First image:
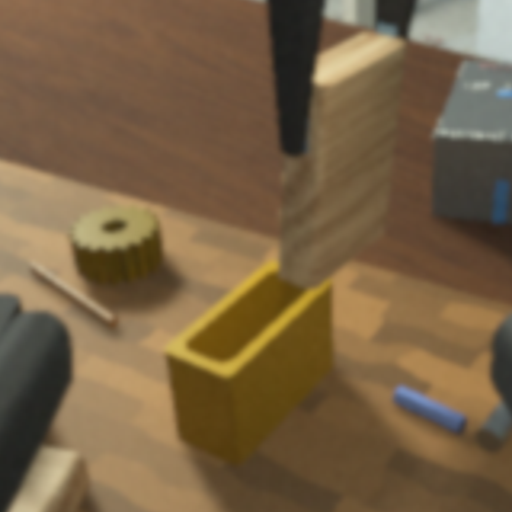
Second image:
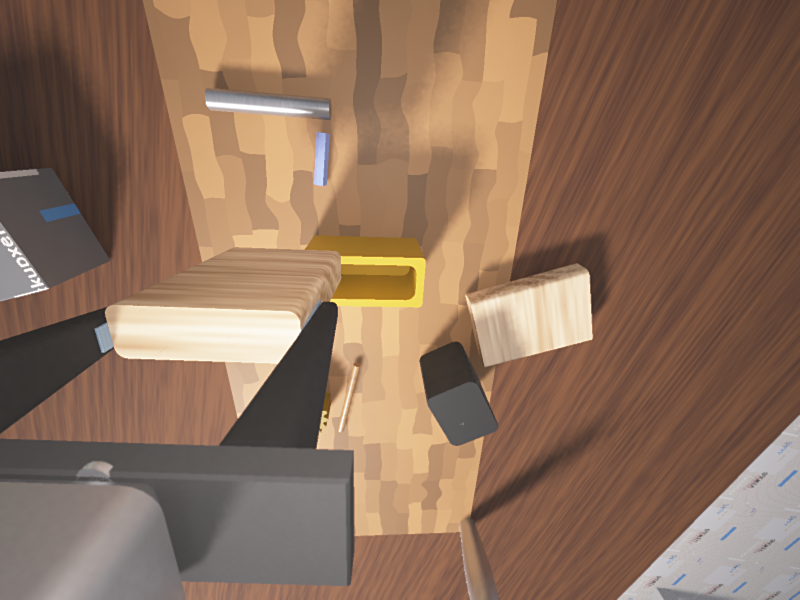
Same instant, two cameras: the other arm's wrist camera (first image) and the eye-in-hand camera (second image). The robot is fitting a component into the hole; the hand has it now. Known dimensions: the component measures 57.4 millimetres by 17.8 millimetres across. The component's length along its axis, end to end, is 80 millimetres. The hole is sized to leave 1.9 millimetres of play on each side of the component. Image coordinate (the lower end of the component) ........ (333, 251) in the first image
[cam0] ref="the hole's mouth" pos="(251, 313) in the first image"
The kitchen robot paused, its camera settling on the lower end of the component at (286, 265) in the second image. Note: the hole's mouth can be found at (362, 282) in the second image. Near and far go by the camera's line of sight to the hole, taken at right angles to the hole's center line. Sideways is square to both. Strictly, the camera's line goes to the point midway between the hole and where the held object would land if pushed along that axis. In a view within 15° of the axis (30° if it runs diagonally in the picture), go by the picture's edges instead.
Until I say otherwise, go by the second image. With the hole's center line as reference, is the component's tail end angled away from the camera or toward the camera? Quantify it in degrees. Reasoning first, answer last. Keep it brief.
Leading end at (286, 265)
50 mm back along its center line: (246, 299)
If it were straight, that would be at (254, 308)
The difference has a component of 5.6 px toward the camera
At about 2.24 px/mm, that's 5.6 / 2.24 = 2.5 mm
Its tail end leans asin(2.5 / 50) = 3° that way, so its leading end points away from the camera
Answer: 3° toward
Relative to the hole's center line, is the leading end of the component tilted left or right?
Right
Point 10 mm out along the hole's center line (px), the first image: (249, 291)
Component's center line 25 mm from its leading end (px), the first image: (338, 195)
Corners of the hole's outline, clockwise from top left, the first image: (178, 347), (273, 267), (318, 282), (226, 366)
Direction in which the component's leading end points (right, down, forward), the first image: [-0.02, 0.85, 0.52]
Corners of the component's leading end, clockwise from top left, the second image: (228, 246), (340, 251), (341, 284), (233, 279)
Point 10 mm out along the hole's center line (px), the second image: (362, 289)
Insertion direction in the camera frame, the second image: [-0.04, -0.41, 0.91]
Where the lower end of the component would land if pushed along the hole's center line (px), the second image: (290, 259)
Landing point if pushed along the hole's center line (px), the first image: (334, 272)
